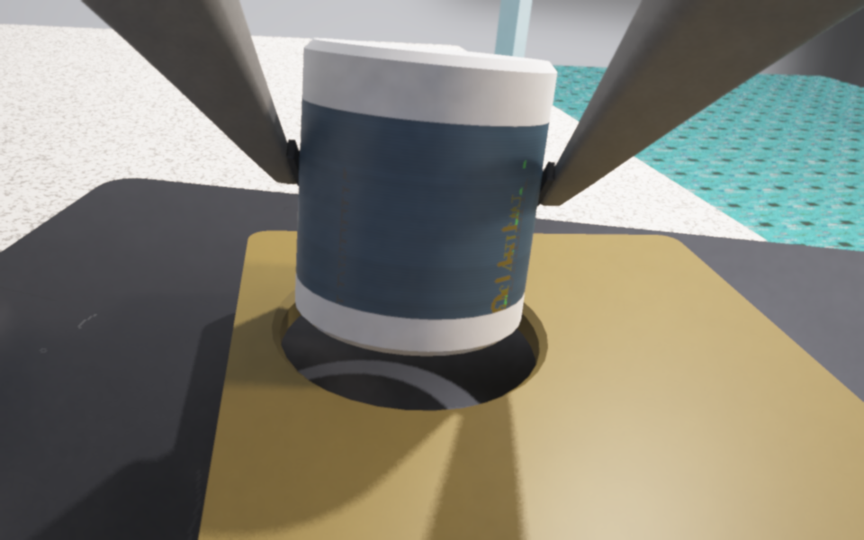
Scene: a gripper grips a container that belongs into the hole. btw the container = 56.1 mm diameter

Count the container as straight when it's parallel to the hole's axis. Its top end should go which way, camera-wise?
Toward the camera.
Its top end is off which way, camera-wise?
Away from the camera.
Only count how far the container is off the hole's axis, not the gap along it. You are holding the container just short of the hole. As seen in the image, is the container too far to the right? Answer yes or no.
No
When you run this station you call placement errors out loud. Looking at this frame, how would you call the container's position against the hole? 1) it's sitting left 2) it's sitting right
1
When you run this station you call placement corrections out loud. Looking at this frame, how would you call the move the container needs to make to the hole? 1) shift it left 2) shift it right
2
